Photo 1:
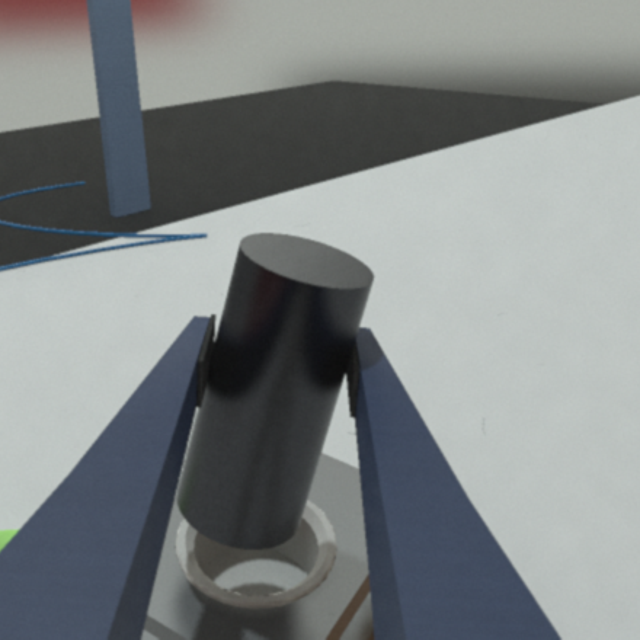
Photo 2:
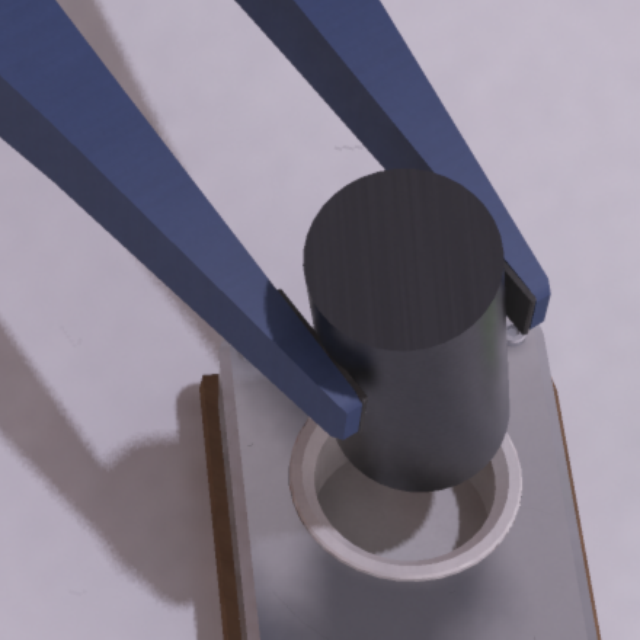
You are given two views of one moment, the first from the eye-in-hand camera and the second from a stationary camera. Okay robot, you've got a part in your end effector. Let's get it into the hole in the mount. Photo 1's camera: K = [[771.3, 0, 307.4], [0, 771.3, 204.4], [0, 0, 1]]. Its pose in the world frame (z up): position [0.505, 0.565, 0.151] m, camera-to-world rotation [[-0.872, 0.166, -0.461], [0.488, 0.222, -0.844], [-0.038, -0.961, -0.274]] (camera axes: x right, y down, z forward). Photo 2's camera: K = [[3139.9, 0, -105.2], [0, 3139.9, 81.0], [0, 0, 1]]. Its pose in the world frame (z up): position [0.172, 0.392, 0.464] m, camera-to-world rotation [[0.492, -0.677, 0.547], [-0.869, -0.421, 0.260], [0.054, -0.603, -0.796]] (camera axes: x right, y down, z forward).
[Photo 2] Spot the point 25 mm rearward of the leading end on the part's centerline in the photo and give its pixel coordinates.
[412, 348]
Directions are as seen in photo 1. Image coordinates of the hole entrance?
[257, 537]
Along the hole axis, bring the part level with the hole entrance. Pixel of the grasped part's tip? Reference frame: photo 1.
[236, 547]
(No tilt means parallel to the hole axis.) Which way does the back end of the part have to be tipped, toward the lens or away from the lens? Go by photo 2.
Away from the lens
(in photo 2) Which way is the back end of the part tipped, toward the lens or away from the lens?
Toward the lens
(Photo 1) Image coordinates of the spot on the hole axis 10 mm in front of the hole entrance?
[259, 503]
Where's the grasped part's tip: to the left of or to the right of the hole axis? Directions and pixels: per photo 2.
right
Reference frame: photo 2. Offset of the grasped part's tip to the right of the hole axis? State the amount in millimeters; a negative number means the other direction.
1.1
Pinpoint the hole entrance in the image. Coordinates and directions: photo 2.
[405, 474]
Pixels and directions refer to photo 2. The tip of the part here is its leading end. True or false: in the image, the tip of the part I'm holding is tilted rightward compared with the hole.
True
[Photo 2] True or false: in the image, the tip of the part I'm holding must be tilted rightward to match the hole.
False
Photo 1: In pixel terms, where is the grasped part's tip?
[239, 504]
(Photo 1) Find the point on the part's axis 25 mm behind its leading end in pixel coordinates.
[266, 406]
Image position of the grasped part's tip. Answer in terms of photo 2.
[419, 407]
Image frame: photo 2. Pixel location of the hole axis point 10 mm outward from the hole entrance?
[408, 443]
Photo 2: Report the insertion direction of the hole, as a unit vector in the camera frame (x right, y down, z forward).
[0.08, 0.60, 0.80]
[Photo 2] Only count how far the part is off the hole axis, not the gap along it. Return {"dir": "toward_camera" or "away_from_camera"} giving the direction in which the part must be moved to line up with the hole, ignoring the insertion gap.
{"dir": "toward_camera"}
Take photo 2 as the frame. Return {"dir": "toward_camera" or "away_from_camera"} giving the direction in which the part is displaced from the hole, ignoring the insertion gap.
{"dir": "away_from_camera"}
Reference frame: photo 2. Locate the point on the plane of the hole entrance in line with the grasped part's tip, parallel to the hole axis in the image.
[415, 446]
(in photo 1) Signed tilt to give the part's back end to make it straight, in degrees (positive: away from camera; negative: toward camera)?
-5°
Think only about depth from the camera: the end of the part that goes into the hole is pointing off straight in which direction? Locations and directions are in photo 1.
Toward the camera
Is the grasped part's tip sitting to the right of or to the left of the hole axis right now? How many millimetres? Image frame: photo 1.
4.5 mm left
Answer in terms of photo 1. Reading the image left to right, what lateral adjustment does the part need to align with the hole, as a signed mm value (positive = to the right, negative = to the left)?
+4.5 mm
